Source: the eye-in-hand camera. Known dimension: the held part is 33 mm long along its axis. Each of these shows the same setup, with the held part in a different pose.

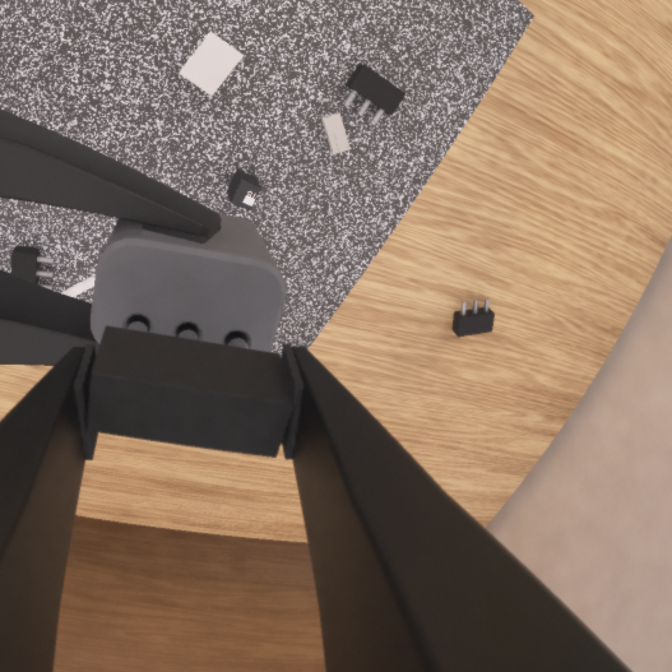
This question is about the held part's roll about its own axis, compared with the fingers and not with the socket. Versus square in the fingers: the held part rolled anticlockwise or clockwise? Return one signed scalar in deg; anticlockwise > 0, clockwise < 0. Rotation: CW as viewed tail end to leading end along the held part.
-11
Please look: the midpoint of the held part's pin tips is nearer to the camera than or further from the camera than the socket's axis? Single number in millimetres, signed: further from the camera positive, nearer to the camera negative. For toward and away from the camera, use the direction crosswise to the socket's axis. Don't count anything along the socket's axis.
0
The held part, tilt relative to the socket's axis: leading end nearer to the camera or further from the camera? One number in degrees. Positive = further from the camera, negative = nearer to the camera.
-1
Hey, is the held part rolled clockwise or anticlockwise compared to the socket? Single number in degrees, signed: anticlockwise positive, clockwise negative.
0
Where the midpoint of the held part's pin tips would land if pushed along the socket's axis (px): x=187, y=335

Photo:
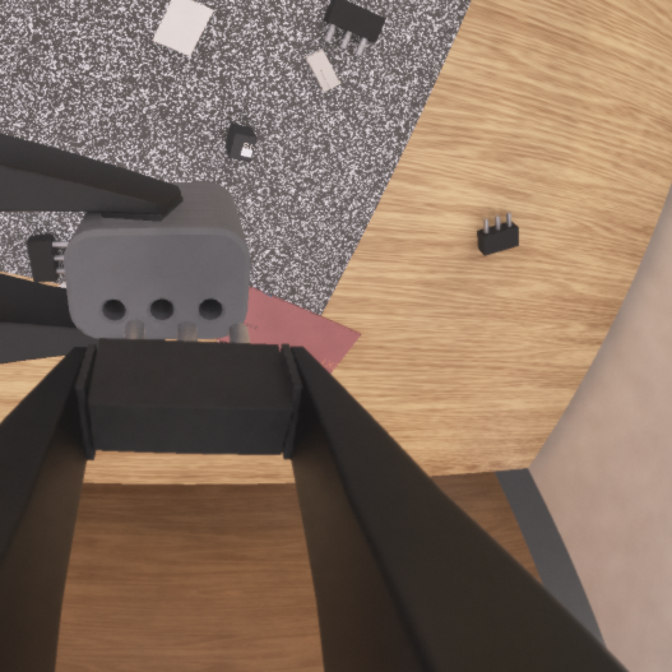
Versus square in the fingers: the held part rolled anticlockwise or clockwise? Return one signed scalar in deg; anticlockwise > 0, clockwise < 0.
-3
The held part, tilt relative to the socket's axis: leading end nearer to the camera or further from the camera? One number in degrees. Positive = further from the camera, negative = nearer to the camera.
-6
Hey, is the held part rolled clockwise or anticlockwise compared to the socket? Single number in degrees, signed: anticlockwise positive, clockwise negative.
-3
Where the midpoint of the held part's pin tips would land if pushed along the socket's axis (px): x=186, y=311

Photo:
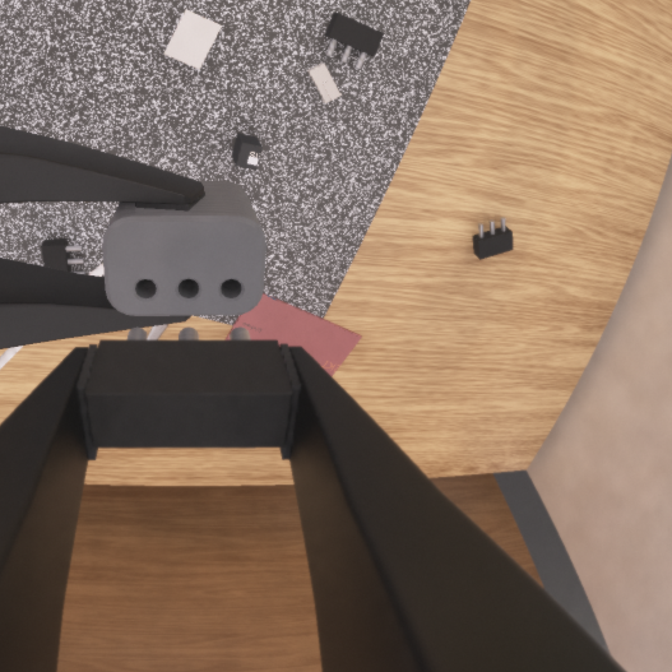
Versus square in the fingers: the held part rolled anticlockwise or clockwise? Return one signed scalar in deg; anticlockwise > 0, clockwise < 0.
0
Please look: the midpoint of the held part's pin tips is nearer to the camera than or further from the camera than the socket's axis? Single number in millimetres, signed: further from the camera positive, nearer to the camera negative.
0
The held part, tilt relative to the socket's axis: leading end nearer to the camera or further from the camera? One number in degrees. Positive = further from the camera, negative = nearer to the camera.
0
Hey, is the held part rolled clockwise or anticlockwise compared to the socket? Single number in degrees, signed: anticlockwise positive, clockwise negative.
0
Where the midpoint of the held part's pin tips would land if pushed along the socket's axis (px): x=188, y=289

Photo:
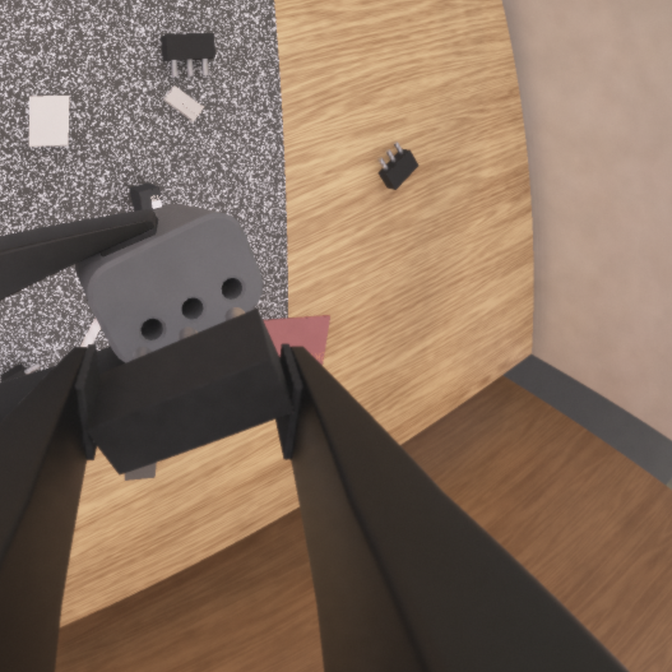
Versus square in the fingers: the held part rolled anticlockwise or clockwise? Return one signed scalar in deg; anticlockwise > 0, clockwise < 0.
25
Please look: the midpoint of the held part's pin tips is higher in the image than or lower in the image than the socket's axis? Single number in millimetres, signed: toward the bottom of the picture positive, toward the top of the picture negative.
2
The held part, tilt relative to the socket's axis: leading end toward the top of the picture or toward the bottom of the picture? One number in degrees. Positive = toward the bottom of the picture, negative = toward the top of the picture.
-11
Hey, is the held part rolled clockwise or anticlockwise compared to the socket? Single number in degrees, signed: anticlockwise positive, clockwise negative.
4
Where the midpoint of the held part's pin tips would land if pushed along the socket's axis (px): x=172, y=319

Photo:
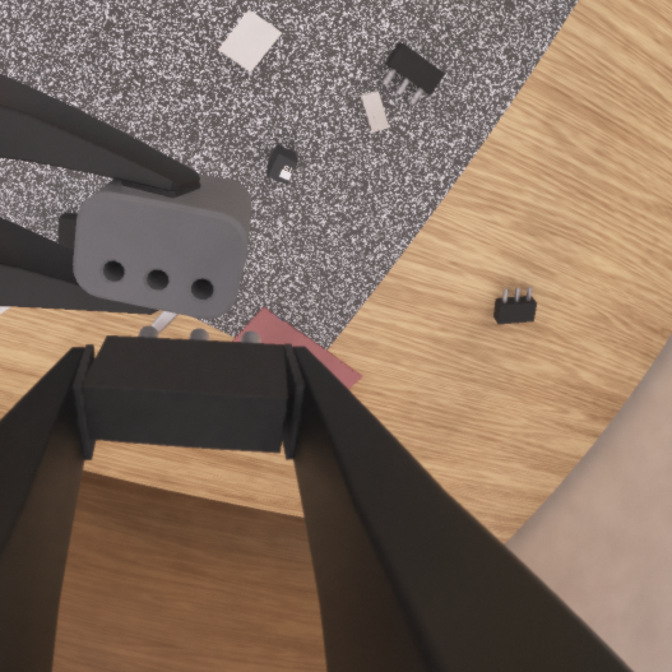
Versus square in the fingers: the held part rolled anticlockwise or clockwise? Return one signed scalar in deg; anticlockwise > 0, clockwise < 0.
0
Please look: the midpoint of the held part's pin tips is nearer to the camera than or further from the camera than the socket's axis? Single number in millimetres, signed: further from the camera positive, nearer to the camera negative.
2
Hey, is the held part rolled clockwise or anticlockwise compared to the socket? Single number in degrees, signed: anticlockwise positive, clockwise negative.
10
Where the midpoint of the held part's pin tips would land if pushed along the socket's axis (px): x=206, y=306

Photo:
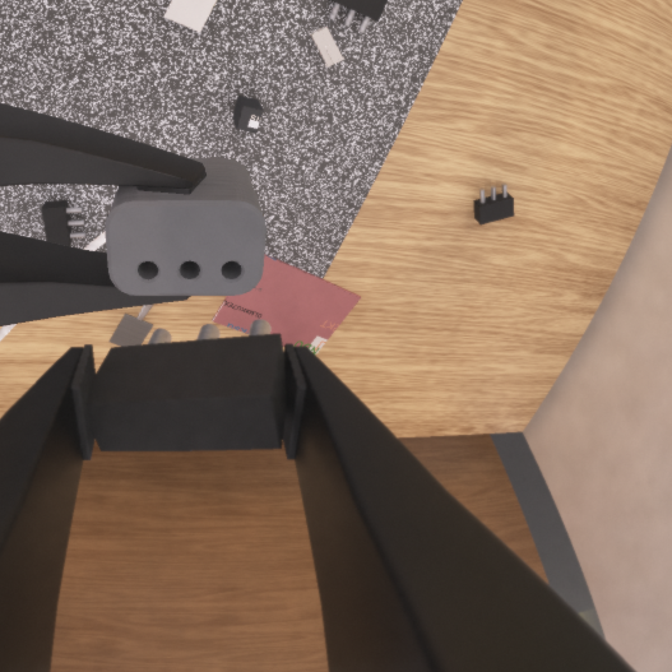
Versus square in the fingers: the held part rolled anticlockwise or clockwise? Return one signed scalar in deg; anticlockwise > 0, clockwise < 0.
14
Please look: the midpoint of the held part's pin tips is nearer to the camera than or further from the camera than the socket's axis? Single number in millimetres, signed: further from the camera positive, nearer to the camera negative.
-1
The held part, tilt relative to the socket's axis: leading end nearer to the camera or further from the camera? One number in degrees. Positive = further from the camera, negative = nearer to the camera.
1
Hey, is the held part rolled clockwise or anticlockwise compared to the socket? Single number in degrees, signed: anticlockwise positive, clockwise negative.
14
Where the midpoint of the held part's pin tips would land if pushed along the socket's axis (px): x=206, y=268

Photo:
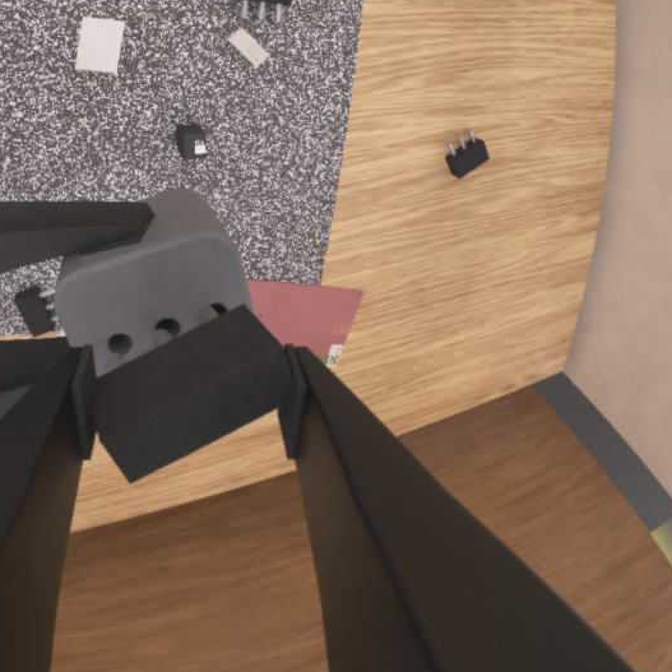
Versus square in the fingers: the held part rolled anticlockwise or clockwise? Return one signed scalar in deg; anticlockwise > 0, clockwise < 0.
21
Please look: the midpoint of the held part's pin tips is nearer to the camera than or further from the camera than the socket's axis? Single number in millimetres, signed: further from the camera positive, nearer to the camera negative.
0
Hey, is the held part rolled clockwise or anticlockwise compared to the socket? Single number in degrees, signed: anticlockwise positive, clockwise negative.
6
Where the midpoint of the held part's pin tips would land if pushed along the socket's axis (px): x=159, y=333

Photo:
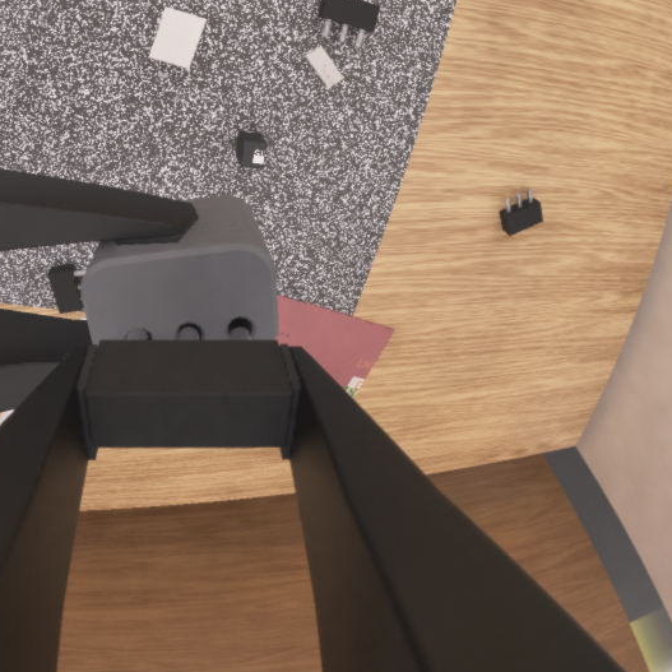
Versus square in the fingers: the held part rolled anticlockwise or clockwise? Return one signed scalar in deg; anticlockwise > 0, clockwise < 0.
0
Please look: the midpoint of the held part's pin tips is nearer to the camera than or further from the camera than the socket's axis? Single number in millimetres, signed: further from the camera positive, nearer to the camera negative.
0
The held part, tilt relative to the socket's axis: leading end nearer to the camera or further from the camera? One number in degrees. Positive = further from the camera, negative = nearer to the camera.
0
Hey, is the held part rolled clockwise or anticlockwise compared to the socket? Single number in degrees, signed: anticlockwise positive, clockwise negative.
-7
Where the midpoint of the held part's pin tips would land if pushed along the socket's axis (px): x=188, y=335
